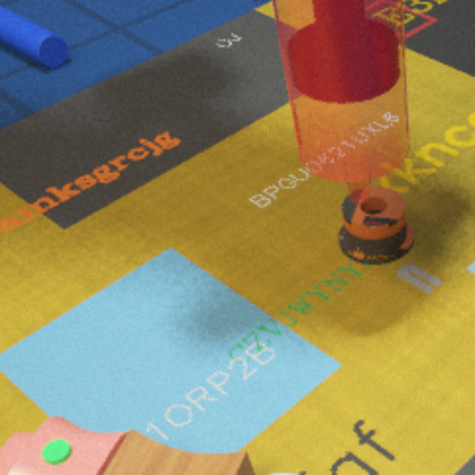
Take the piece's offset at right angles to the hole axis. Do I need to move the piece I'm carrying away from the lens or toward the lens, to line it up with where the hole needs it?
I need to move it away from the lens.
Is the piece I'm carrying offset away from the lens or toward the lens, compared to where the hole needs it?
It's offset toward the lens.
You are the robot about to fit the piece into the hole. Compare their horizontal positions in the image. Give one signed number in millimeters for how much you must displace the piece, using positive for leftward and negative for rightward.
-3.0 mm
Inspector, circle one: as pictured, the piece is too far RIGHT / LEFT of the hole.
Left
